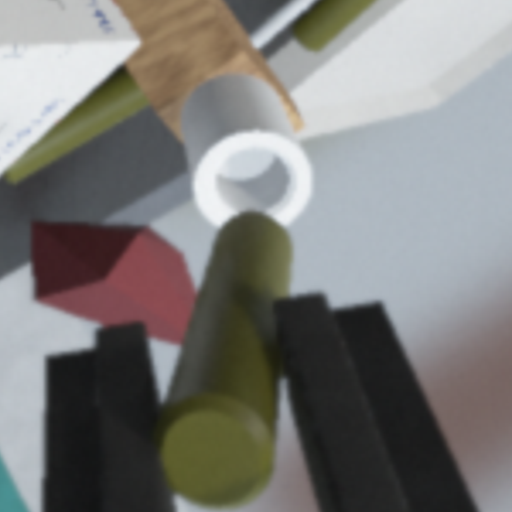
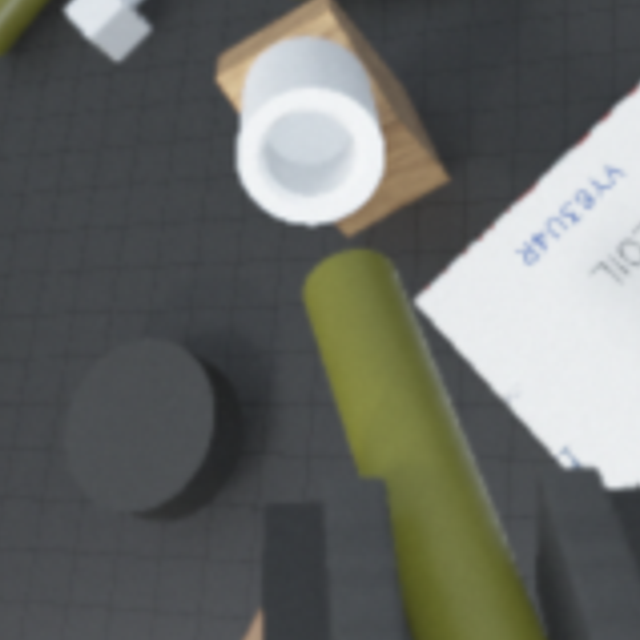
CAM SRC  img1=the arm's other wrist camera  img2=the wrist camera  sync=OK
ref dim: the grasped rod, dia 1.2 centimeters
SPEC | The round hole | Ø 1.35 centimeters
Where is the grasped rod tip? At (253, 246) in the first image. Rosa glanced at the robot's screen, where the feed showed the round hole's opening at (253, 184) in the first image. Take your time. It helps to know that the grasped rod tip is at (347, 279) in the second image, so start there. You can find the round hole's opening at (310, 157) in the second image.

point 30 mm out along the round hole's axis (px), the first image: (286, 284)
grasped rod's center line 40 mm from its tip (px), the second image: (447, 552)
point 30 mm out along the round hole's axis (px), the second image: (316, 250)
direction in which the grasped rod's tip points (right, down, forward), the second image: [-0.20, -0.56, 0.80]
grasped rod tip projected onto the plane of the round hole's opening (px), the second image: (338, 191)
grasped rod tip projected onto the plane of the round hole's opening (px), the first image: (228, 160)
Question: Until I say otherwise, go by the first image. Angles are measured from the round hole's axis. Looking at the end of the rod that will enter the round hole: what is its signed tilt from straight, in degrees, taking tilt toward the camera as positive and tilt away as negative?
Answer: -17°
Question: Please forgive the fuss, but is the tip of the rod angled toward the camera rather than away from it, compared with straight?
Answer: No
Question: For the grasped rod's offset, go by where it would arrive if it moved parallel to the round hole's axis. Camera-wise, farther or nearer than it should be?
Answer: Nearer
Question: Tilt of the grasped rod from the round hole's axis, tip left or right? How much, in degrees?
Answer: right, 9 deg
